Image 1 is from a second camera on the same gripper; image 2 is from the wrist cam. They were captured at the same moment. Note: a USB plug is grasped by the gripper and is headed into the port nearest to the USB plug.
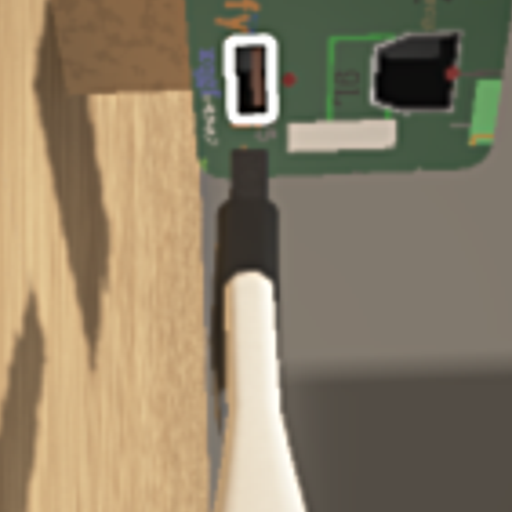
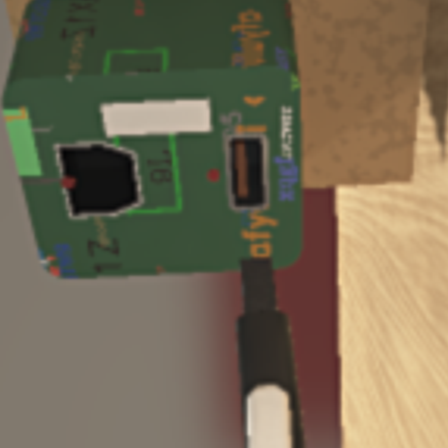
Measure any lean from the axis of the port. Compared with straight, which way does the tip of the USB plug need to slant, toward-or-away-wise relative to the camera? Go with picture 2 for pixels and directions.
Away from the camera

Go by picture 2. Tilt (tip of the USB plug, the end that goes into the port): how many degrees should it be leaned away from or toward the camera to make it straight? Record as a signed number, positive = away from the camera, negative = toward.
3°

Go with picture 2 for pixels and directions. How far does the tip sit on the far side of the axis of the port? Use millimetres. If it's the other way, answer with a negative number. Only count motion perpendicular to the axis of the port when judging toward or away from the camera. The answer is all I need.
1.9

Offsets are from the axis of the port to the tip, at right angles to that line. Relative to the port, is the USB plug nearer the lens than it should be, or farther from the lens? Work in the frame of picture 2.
Farther

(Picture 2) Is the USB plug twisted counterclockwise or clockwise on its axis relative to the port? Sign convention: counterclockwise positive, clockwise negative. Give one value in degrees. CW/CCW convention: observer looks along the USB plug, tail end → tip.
0

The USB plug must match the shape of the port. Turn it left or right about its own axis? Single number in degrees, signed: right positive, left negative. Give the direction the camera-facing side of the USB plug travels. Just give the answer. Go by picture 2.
0
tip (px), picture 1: [250, 187]
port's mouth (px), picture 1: [251, 80]
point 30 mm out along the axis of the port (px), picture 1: [257, 219]
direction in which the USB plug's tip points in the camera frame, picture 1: [0.02, -0.70, 0.71]
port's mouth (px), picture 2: [247, 172]
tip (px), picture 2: [257, 287]
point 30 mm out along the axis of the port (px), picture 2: [252, 296]
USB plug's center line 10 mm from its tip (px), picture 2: [262, 338]
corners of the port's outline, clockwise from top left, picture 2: [228, 138], [262, 136], [264, 205], [233, 207]
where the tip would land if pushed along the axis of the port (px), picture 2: [251, 182]
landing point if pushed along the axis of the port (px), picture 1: [246, 69]
